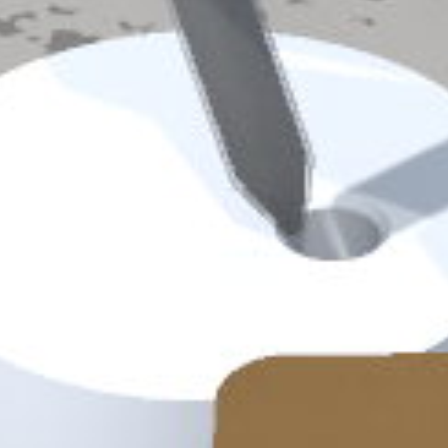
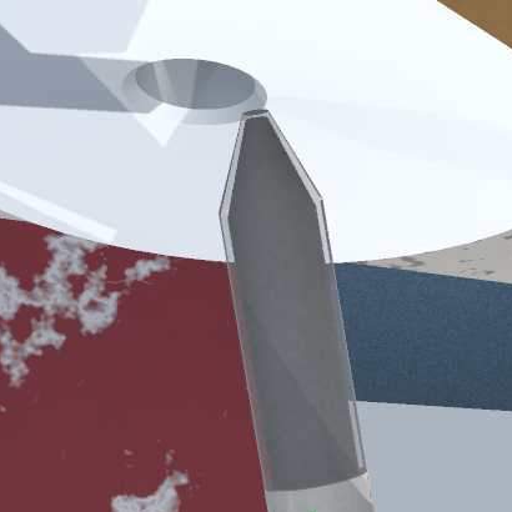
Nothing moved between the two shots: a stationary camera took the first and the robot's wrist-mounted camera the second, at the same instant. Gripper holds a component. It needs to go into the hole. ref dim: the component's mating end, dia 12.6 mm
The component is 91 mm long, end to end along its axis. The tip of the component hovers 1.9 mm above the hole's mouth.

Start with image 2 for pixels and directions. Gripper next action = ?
Swing the component's rear end 11° left and 15° to the near side, pivoting on its tip. Move the component 7.1 mm left. Then guide it straight in.

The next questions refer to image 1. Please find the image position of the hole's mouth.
(332, 227)

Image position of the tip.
(295, 234)

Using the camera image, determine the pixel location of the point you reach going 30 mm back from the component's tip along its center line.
(232, 57)

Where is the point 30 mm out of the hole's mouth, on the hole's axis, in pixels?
(334, 51)

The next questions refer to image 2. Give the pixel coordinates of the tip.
(255, 112)

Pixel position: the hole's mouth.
(195, 94)

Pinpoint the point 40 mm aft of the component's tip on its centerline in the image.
(309, 439)

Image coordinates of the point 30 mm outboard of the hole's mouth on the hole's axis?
(187, 337)

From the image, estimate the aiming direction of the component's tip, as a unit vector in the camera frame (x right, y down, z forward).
[-0.16, -0.99, -0.04]

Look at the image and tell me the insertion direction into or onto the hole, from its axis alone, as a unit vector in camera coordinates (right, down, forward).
[-0.03, -0.97, 0.25]

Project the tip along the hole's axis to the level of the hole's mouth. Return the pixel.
(255, 97)

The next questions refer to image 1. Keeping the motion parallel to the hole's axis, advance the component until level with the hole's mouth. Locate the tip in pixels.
(295, 245)

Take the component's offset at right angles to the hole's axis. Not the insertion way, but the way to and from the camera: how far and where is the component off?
4.6 mm too close to the camera
